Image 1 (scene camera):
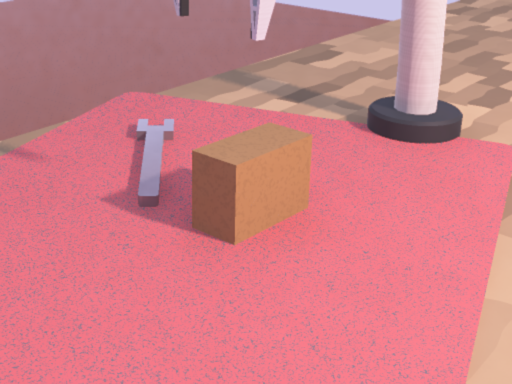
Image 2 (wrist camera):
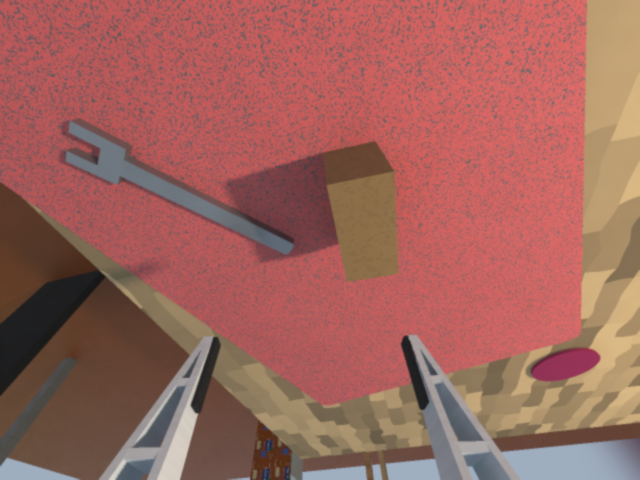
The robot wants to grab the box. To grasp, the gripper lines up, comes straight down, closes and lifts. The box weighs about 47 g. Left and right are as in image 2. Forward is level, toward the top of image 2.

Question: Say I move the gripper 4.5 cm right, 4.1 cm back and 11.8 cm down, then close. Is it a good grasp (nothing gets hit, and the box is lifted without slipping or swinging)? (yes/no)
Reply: no

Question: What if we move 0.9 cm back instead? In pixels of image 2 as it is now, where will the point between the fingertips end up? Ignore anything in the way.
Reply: (312, 350)

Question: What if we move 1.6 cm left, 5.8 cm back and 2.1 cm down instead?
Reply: (288, 361)
